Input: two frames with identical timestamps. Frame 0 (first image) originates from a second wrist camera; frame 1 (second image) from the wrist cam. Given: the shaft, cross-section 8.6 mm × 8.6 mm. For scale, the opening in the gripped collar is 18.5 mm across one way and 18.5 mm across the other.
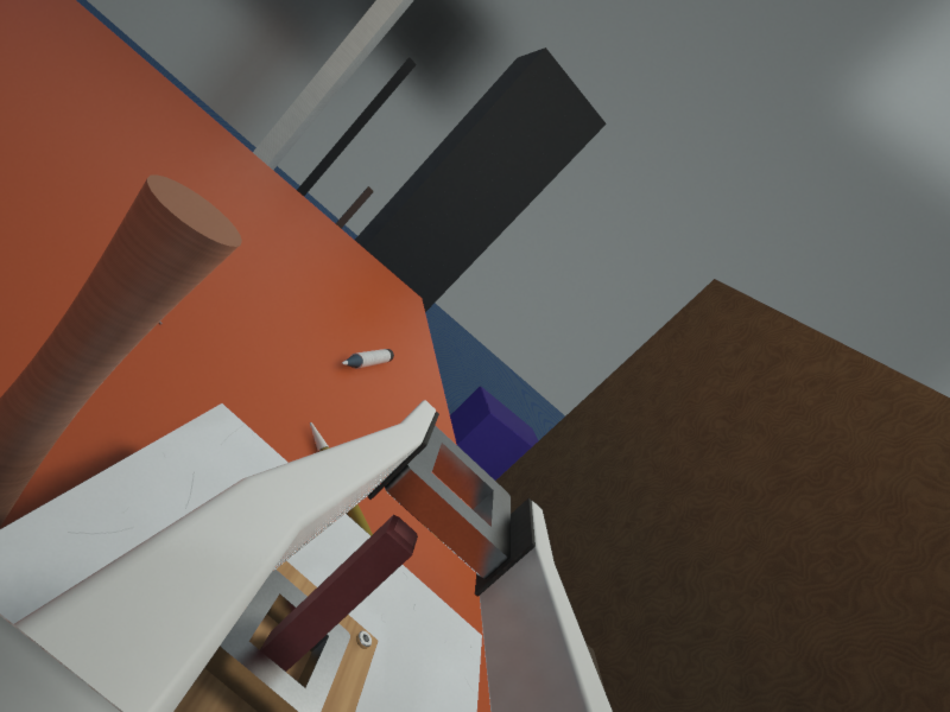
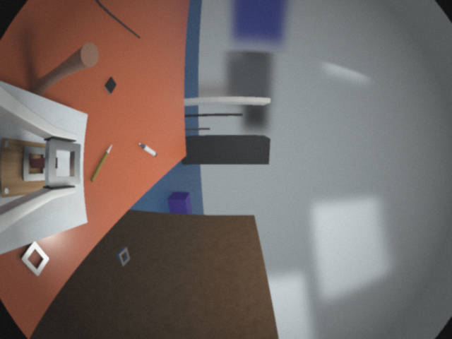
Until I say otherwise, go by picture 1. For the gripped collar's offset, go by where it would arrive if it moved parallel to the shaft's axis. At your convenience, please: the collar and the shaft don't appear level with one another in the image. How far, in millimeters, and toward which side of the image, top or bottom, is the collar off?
Toward the bottom, 1.1 mm
